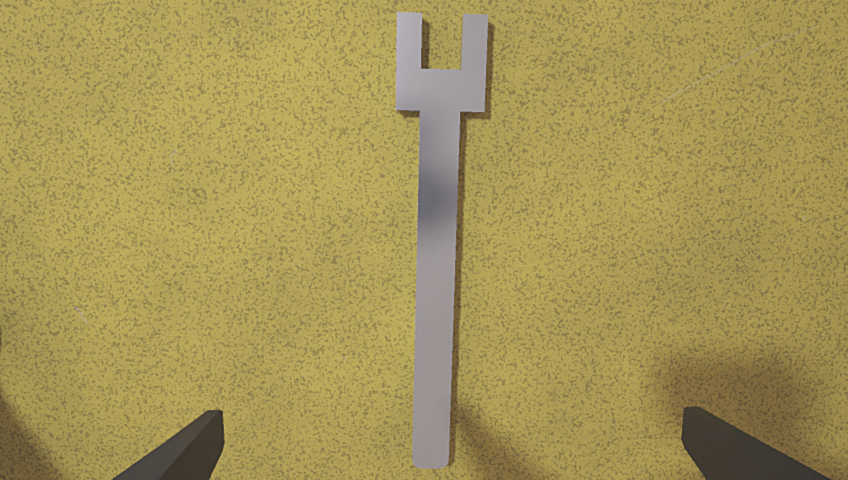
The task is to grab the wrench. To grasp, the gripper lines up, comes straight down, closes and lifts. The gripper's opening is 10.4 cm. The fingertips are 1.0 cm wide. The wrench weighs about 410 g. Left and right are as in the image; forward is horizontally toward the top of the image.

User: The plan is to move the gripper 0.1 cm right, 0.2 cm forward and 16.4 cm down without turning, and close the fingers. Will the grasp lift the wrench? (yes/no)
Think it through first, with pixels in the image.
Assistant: Open fingertips: (326, 260) and (537, 260)
Their height above the table: 0.5 cm
Way in: clear.
The fingers overlap it by 0.6 cm from their tips.
Width at the pads: 1.8 cm
Once gripped, the pads press on it head-on.
Weight: about 410 g
Center of mass: (436, 233), 1.4 cm horizontally from the middle of where it's gripped
The pads can hold that.
Answer: yes

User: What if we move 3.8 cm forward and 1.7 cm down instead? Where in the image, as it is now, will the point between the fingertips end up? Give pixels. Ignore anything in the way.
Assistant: (451, 246)
